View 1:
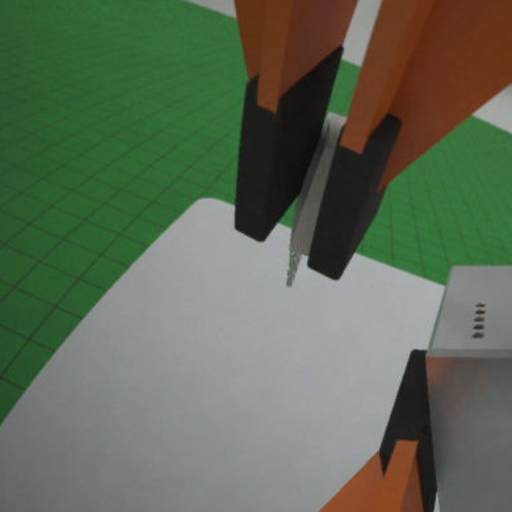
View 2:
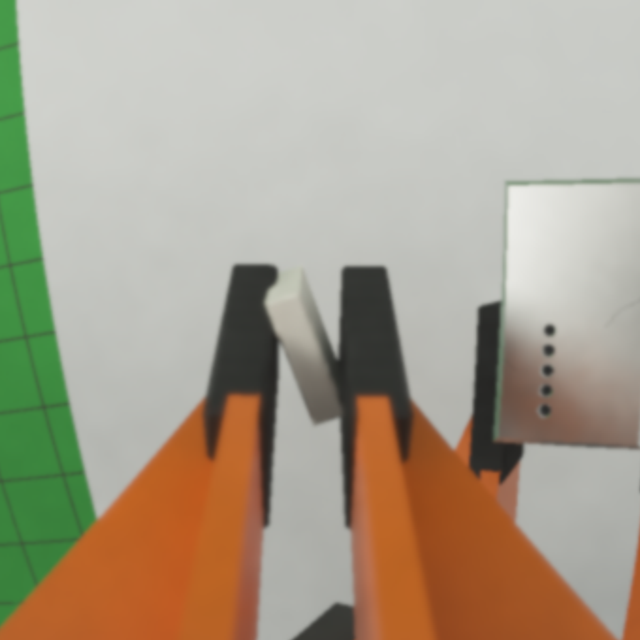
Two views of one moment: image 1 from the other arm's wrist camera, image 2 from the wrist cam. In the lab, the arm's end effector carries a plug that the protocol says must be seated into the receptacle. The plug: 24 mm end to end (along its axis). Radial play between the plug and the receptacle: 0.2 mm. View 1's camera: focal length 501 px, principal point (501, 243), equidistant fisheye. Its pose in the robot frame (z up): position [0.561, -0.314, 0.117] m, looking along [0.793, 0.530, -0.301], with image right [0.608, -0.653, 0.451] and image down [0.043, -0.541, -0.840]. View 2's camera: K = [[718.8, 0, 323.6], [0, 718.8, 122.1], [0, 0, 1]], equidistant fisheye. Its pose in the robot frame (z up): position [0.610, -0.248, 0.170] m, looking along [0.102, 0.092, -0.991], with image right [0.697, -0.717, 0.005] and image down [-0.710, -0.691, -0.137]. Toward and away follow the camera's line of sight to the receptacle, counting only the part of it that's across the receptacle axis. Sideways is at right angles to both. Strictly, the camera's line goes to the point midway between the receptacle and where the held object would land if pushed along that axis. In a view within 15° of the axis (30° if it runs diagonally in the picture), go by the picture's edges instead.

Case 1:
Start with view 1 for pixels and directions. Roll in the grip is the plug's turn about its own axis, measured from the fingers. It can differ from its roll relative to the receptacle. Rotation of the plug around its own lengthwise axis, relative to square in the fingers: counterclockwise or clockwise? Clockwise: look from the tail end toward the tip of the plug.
counterclockwise
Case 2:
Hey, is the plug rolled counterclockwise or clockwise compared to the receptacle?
counterclockwise
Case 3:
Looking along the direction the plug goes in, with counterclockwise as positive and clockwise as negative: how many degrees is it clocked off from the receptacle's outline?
21°
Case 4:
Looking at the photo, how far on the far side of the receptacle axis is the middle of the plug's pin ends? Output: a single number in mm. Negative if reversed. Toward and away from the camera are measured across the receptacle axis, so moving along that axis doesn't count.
14.2
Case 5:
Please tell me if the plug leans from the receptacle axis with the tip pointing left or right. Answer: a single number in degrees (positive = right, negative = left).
-24
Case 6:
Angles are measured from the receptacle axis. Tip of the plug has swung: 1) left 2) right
1
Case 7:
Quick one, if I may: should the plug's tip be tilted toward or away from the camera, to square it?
Toward
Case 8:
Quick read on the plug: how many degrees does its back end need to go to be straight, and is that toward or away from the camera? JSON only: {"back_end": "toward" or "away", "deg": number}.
{"back_end": "away", "deg": 17}
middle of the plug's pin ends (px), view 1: (290, 265)
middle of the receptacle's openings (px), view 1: (479, 319)
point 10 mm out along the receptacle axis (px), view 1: (478, 252)
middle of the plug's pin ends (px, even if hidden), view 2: (307, 309)
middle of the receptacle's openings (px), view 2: (547, 370)
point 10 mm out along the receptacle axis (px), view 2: (533, 383)
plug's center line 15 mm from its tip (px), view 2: (307, 338)
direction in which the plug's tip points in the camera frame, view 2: [-0.02, 0.04, 1.00]
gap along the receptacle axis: 5.6 mm
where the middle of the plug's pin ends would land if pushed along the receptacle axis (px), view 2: (326, 307)
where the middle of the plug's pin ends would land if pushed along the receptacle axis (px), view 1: (295, 297)
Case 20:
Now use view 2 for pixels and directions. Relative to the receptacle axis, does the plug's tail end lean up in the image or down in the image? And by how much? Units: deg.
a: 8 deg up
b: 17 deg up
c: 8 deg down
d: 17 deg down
d
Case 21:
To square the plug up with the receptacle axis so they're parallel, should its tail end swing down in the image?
no
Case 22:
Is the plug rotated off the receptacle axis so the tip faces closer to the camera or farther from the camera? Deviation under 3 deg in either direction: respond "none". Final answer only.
farther
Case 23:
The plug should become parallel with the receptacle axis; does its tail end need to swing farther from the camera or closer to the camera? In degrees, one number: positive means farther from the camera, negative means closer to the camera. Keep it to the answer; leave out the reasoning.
24
